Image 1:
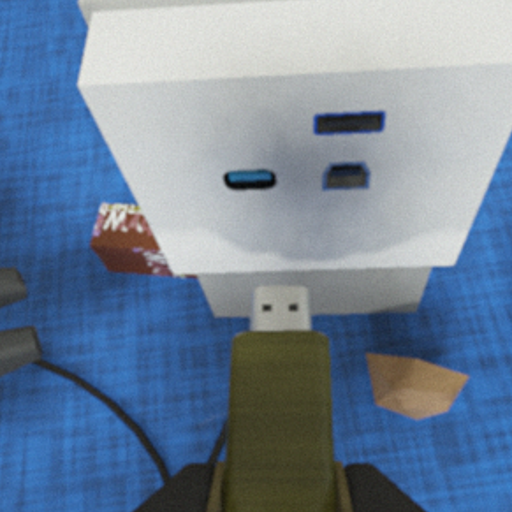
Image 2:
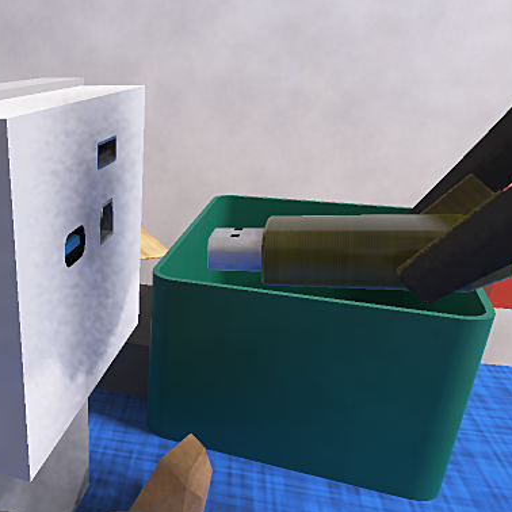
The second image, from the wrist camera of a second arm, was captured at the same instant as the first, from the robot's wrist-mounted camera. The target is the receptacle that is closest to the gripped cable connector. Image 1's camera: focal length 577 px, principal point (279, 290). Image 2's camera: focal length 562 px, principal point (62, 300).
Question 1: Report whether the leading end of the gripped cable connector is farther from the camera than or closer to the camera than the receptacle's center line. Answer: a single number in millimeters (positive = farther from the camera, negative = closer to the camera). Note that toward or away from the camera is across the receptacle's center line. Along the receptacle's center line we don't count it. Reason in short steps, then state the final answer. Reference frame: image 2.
Image 2: leading end at (211, 248), receptacle at (75, 246)
Image 1: leading end at (280, 294), receptacle at (250, 180)
Let g be the gap along the axis, d the offset away from image 2's camera, and s the offset downward in image 2
s ≈ -2.4 mm
In image 2 it looks 28.0 mm out along the axis: 0.93 g + 0.36 d = 28.0
In image 1 it looks 6.6 mm across the axis (right is positive): 0.98 d - 0.2 s = 6.6
Solving: g = 27.7 mm, d = 6.2 mm
Answer: 6.2
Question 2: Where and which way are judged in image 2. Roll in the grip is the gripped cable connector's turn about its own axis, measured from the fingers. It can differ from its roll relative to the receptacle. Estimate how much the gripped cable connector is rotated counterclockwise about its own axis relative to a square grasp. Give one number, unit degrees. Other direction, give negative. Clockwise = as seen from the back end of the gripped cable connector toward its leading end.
3
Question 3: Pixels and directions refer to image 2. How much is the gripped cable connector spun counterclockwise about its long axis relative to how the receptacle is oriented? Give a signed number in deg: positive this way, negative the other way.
-1
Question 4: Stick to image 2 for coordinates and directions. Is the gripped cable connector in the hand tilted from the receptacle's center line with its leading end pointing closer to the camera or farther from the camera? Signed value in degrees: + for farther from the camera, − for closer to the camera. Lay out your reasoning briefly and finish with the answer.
If it were straight, the gripped cable connector would be seen about 82° from end-on
It's seen about 81° from end-on
Its back end leans 82 - 81 = 1° closer to the camera, so its leading end points farther from the camera
Answer: 1
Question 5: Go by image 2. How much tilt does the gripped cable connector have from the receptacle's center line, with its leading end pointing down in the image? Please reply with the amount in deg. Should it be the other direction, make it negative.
5
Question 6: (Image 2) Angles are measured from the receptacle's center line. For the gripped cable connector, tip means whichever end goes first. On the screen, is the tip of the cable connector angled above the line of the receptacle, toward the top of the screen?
No
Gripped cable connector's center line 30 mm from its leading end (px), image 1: (279, 448)
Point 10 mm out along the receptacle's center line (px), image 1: (248, 219)
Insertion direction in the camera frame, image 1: [0.00, -0.90, 0.43]
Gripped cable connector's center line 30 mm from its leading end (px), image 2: (378, 250)
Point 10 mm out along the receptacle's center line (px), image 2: (120, 250)
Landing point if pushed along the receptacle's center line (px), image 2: (86, 236)
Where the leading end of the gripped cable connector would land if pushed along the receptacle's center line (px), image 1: (281, 178)
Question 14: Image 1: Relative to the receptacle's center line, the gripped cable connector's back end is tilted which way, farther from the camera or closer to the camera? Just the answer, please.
Closer
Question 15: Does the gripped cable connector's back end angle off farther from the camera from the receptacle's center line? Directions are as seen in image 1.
No
